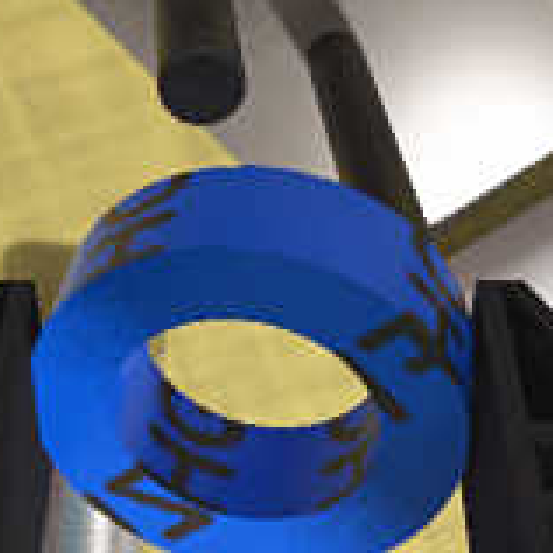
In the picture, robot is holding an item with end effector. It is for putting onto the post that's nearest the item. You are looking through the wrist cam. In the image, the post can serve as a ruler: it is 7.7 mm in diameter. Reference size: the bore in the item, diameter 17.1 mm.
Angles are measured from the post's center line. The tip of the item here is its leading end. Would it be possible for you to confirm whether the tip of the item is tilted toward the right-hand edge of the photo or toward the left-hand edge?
It is tilted toward the right-hand edge.
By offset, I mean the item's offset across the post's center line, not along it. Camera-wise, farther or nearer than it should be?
Farther
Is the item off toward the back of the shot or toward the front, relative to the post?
Toward the back
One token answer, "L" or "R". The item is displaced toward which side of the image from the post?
R
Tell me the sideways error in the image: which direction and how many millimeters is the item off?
Right, 2.4 mm
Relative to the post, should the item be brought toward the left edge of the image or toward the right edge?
It should be brought toward the left edge.
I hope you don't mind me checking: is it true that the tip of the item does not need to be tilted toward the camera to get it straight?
Yes
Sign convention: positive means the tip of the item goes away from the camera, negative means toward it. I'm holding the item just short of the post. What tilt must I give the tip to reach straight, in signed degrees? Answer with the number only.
6
